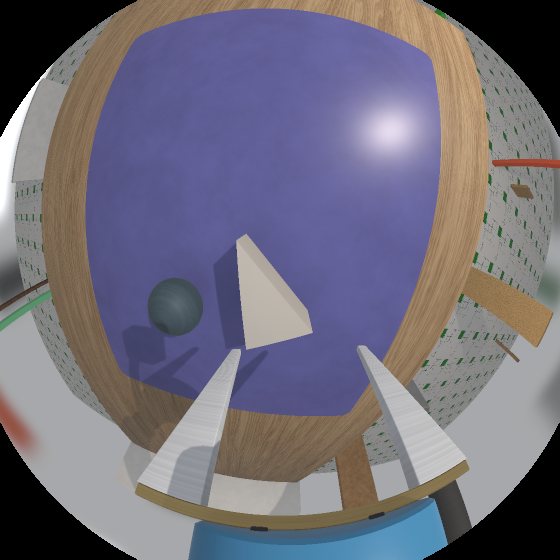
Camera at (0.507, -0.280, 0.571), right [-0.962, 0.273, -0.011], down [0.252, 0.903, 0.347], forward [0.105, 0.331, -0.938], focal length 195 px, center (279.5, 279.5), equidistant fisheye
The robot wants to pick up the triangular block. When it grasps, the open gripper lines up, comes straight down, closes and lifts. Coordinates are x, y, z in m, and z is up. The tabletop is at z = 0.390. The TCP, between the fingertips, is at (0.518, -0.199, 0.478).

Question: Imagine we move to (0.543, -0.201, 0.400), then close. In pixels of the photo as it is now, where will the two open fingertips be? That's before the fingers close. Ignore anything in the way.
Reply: (232, 301) and (306, 301)

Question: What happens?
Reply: It's held firmly, and lifts cleanly.

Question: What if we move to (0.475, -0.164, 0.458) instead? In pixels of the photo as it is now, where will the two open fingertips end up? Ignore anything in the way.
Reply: (314, 355) and (397, 346)

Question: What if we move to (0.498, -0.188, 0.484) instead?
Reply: (276, 363) and (387, 354)

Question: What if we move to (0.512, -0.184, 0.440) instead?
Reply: (263, 332) and (351, 329)

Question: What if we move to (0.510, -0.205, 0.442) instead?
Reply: (256, 312) and (351, 310)

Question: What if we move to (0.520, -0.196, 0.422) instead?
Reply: (251, 311) and (335, 309)

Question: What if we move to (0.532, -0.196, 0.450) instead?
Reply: (231, 332) and (328, 331)

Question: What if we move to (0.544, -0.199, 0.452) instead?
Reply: (216, 334) and (313, 334)

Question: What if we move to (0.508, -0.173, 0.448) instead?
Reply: (270, 348) and (358, 344)
